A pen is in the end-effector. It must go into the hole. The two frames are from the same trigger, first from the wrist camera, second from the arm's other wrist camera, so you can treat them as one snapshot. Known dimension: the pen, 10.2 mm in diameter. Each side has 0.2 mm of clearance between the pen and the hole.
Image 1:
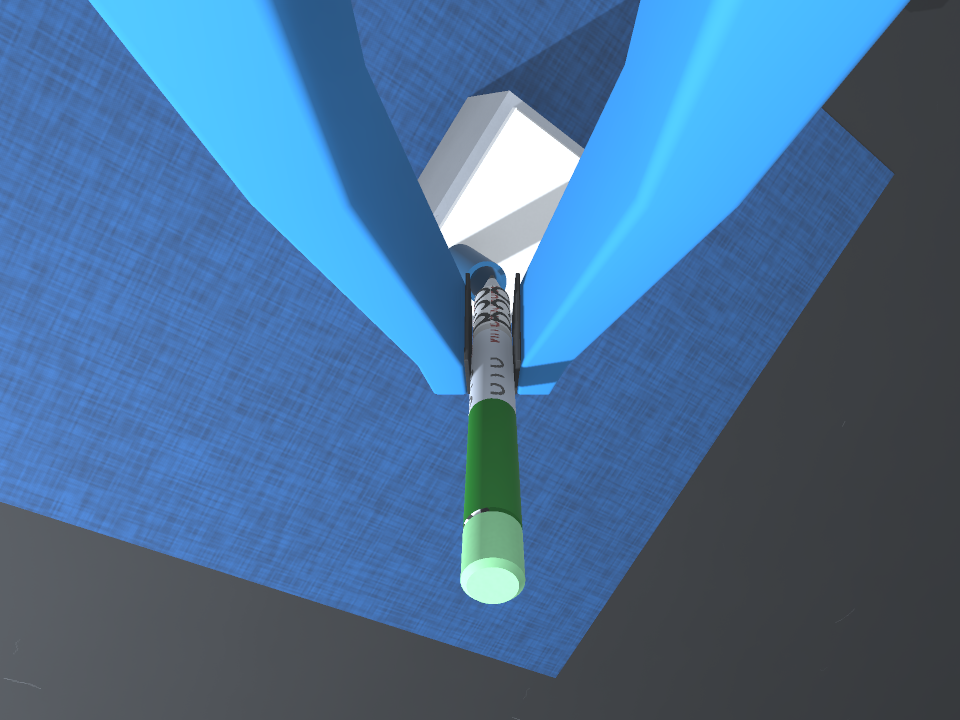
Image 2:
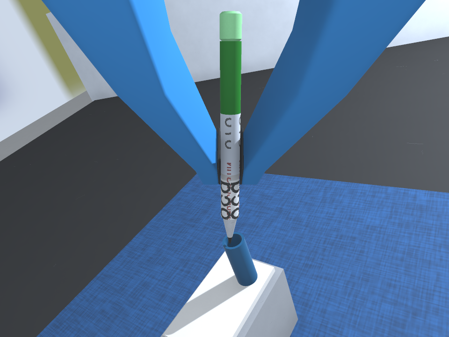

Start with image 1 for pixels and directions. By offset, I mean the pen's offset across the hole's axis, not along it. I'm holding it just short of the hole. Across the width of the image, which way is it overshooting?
To the right.
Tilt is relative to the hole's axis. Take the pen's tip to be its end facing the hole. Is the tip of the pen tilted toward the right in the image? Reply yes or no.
yes
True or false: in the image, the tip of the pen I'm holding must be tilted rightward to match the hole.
False
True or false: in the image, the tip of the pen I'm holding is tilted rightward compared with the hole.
True
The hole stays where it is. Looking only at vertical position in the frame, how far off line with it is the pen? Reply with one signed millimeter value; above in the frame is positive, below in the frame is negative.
+2 mm
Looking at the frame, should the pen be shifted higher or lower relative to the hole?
Lower
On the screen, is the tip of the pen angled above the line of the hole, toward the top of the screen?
Yes
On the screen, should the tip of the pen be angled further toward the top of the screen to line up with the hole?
No
